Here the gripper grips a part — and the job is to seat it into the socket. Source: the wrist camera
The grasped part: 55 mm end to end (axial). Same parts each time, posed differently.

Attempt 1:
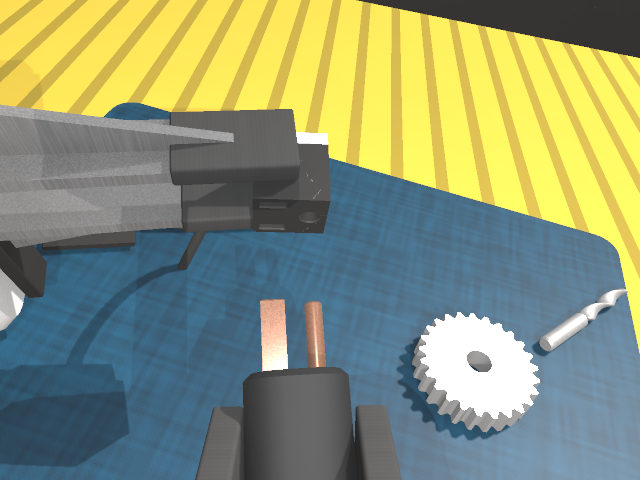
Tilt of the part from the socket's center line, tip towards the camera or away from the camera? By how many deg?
towards, 9°

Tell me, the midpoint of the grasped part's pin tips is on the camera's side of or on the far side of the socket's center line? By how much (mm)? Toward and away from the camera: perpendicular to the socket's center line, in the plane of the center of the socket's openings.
0 mm

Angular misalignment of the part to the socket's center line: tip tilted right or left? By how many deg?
left, 3°

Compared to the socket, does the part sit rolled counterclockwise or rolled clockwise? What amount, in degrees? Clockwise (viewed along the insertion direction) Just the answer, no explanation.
counterclockwise, 2°

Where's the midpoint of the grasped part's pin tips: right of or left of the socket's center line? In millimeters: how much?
0 mm
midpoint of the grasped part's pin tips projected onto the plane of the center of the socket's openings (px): (291, 216)

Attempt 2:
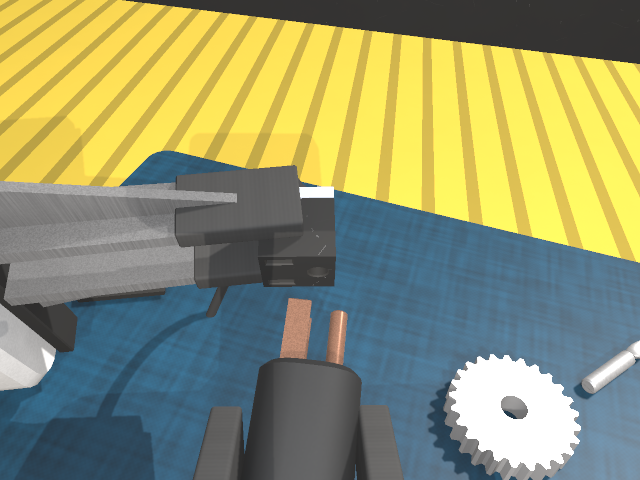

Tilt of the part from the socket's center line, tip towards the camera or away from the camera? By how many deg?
0°

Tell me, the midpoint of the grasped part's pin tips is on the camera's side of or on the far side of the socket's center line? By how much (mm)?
0 mm

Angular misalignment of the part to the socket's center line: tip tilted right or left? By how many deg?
right, 7°

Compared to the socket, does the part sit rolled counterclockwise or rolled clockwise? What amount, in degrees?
clockwise, 1°

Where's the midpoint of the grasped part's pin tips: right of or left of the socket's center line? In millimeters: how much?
right, 6 mm
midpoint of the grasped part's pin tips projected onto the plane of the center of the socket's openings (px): (318, 272)

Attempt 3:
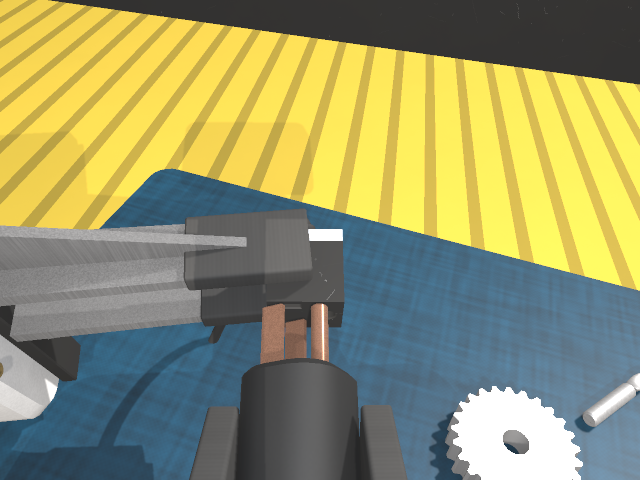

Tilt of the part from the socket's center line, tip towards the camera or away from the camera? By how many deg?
0°

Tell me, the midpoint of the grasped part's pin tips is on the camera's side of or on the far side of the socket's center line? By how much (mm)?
camera's side, 6 mm

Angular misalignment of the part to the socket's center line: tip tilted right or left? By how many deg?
left, 1°

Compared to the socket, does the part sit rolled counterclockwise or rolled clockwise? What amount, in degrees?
counterclockwise, 28°

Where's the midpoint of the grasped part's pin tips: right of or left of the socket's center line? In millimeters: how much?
left, 1 mm
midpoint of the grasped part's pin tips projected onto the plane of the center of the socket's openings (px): (300, 307)

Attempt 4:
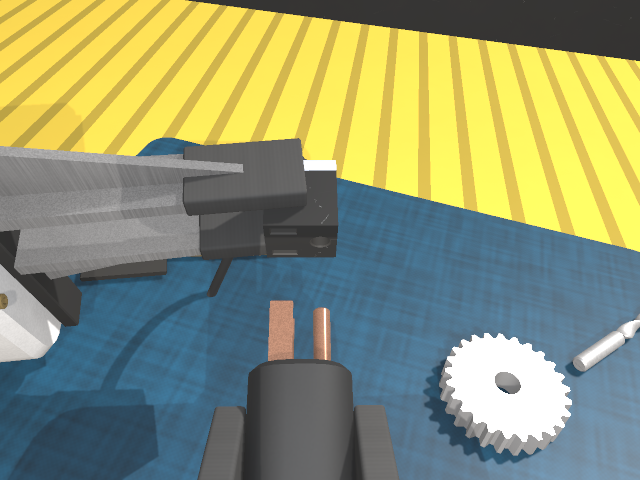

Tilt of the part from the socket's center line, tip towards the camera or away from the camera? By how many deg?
0°

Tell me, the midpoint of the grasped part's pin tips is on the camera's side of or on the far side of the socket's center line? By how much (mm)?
0 mm

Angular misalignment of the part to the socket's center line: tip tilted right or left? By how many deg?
0°

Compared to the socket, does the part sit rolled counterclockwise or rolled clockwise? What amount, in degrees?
0°

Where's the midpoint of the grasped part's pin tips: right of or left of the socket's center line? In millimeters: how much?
0 mm
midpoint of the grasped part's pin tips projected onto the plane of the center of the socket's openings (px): (301, 242)

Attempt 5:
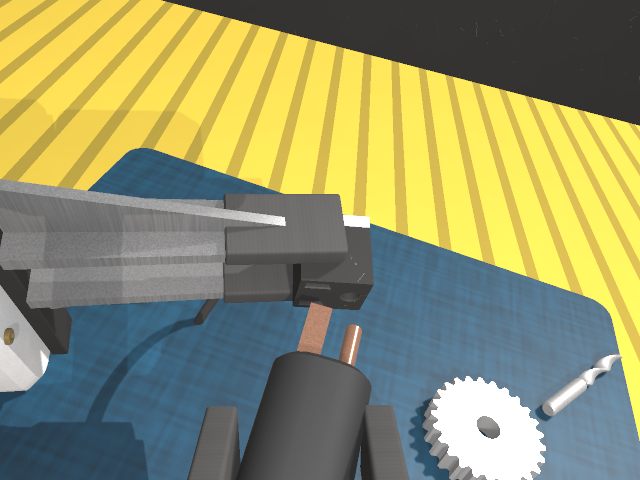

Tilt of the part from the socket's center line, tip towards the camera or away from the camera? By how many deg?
away, 11°

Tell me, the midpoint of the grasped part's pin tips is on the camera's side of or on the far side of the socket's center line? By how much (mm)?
camera's side, 4 mm

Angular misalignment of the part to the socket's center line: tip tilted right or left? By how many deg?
right, 14°

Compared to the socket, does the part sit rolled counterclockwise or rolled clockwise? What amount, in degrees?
counterclockwise, 2°

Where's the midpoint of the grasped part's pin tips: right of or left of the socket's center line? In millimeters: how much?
right, 1 mm
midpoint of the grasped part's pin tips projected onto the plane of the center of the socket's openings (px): (334, 290)

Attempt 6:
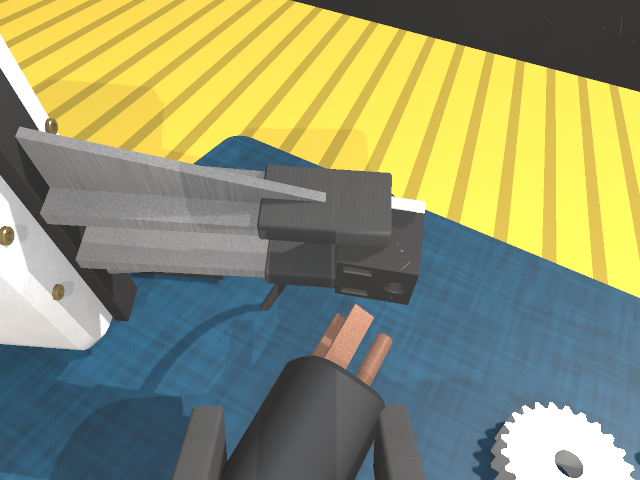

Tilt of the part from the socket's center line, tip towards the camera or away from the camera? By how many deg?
away, 1°

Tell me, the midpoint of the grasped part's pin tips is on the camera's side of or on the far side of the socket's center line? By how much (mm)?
far side, 7 mm

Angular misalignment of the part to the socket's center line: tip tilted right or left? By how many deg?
right, 19°

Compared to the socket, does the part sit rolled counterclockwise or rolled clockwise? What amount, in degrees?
clockwise, 23°
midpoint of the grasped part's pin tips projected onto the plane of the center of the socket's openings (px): (373, 294)

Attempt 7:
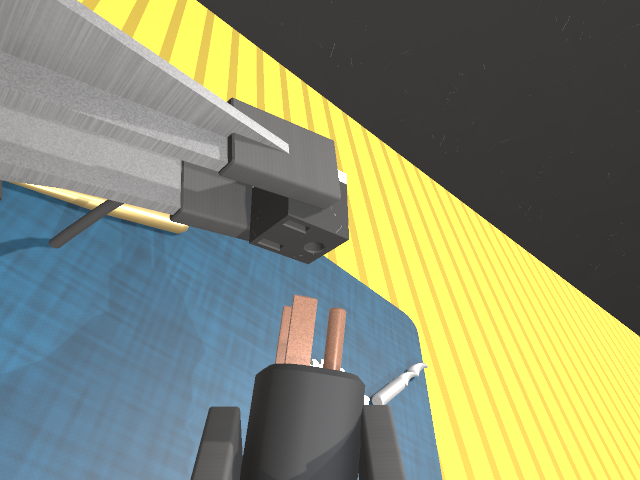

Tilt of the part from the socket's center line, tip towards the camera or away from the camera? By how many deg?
towards, 8°

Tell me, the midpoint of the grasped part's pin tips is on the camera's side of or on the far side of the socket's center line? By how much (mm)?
far side, 1 mm

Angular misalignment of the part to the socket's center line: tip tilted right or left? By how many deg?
right, 7°

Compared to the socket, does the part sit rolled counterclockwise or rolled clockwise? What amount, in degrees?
counterclockwise, 22°

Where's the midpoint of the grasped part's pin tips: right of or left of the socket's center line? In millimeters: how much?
right, 5 mm
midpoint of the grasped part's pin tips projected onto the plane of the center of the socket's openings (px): (316, 244)

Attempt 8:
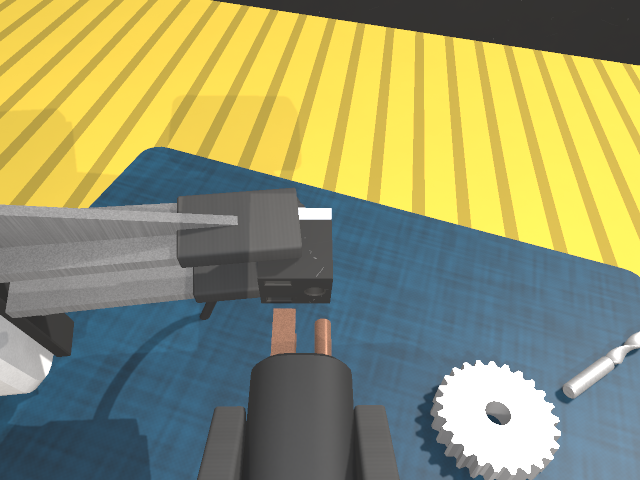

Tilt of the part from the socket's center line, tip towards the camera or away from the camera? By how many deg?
away, 15°

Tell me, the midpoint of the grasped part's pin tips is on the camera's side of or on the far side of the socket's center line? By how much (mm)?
0 mm

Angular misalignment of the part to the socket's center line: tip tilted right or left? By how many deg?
right, 1°

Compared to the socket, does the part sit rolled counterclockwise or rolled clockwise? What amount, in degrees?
counterclockwise, 1°

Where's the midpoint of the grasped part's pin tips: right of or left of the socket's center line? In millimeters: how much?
right, 2 mm
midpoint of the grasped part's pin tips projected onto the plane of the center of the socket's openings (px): (302, 292)
